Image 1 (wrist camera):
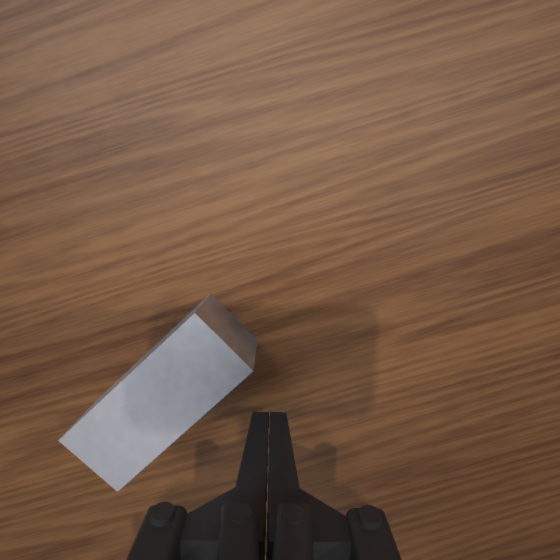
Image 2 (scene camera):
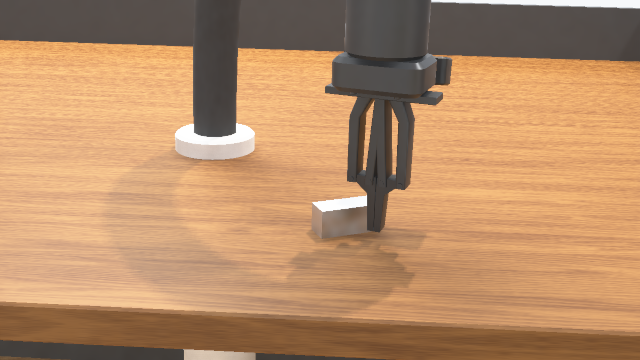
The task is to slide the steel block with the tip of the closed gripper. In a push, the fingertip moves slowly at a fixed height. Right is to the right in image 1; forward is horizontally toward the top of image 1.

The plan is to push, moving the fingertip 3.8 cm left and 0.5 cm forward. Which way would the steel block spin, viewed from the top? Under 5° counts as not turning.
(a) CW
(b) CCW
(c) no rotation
a

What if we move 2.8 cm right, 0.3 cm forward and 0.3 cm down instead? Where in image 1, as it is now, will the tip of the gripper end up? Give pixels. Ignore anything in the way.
(357, 418)
